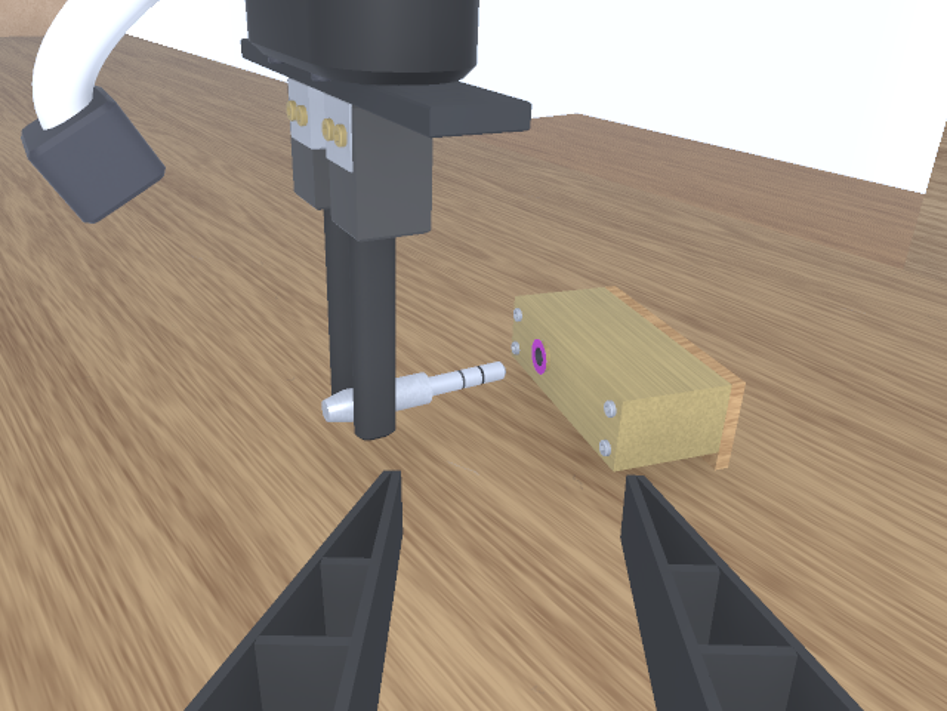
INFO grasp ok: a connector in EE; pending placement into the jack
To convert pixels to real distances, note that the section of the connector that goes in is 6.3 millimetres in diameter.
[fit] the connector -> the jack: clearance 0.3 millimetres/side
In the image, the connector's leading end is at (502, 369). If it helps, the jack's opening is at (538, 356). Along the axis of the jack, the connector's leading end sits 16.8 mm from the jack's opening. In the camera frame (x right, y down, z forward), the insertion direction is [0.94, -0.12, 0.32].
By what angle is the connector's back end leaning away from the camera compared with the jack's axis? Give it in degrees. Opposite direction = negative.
-9

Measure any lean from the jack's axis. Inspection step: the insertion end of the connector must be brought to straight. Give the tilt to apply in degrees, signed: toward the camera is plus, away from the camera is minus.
9°

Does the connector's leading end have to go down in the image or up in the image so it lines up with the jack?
Up

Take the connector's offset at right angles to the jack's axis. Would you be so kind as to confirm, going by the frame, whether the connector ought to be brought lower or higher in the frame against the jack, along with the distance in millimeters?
Higher, 3 mm

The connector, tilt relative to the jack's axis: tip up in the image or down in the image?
Up

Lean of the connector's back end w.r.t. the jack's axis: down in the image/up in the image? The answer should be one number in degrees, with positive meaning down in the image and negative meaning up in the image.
5

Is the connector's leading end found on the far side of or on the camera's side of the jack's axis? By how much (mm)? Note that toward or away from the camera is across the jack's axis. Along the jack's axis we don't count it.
Camera's side, 6 mm

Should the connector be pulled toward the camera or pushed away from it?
pushed

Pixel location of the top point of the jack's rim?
(537, 347)

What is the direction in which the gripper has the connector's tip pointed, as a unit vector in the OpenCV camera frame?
[0.87, -0.19, 0.46]

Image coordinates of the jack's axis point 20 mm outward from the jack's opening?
(487, 363)

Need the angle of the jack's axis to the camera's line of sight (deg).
67°

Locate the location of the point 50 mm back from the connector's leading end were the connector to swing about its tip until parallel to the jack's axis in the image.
(360, 388)

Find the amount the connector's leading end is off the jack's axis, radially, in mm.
7 mm
